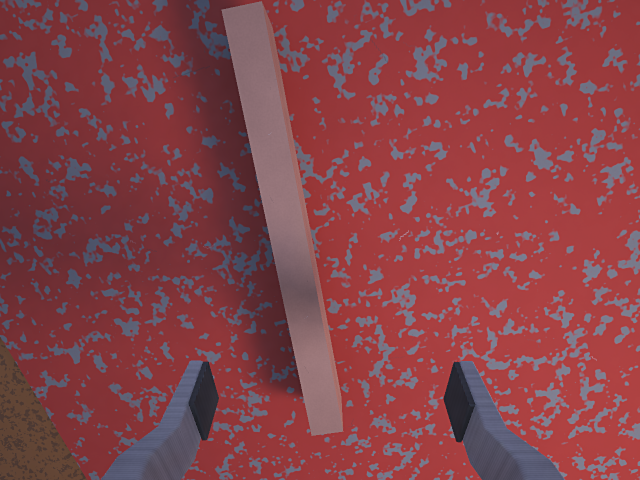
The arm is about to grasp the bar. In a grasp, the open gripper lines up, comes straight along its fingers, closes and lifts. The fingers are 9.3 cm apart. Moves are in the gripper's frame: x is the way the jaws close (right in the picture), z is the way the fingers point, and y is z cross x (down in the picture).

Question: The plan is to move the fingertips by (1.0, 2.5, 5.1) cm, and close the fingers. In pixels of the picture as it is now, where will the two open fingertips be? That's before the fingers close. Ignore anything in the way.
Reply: (265, 329) and (432, 329)

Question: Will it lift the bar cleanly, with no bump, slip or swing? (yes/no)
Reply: yes
